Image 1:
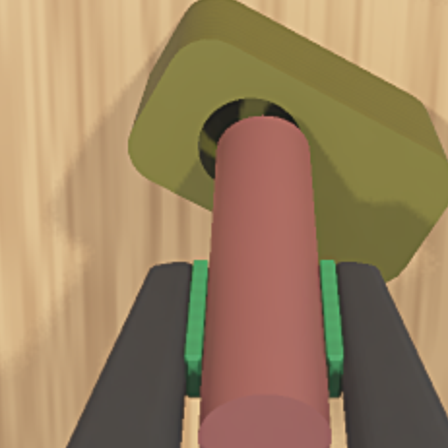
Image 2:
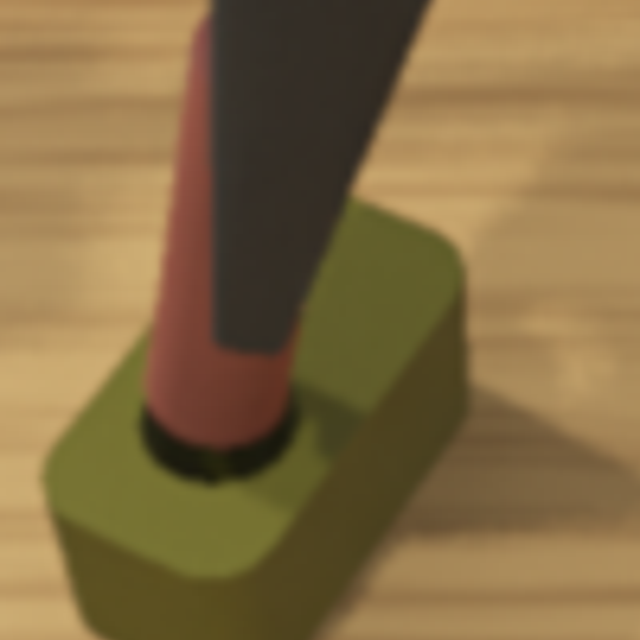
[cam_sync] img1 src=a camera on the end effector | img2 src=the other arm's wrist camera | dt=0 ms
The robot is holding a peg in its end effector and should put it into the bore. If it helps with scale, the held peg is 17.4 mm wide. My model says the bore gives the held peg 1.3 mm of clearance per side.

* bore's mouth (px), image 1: (250, 147)
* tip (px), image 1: (263, 154)
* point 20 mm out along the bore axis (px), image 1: (249, 199)
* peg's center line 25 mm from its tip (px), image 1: (263, 251)
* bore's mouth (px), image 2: (219, 420)
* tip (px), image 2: (215, 388)
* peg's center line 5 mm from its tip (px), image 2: (219, 363)
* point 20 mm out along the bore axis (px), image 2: (201, 319)
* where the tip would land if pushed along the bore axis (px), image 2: (218, 405)
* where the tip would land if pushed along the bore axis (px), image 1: (263, 145)
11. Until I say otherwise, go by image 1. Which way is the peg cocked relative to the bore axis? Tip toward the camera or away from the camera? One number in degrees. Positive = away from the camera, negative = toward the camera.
-11.9
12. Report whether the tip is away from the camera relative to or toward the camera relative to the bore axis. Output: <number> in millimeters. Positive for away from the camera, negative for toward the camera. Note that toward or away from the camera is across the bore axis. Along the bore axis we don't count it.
-0.3
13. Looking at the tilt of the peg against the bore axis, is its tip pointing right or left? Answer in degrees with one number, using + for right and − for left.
-0.5
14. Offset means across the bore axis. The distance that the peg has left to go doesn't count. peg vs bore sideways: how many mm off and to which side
2.3 mm, right
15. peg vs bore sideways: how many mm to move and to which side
2.3 mm, left
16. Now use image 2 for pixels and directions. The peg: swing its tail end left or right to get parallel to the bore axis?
left
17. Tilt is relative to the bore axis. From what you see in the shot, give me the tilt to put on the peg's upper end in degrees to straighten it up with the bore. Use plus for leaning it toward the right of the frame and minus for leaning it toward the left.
-11.8°
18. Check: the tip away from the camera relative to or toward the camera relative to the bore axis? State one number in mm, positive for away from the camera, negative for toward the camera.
2.4
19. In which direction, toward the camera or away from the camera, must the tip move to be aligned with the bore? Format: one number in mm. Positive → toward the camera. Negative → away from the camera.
2.4
